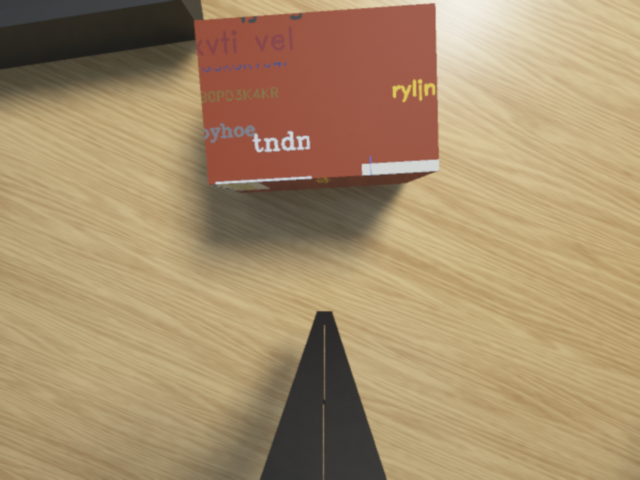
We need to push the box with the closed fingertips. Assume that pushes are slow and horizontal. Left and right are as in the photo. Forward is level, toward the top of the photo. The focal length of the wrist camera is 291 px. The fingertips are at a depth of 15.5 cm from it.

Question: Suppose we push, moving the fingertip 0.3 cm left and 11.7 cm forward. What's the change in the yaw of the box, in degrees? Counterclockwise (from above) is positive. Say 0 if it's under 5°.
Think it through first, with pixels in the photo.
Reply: The push goes from (324, 320) to (317, 91).
In the photo, it goes mostly up.
The center of mass is at (319, 116). Projected to the push's height, it's at (319, 109).
The push's line passes through the center of mass.
Pushing up, through the center of mass, slides it with almost no turn.
Answer: 0
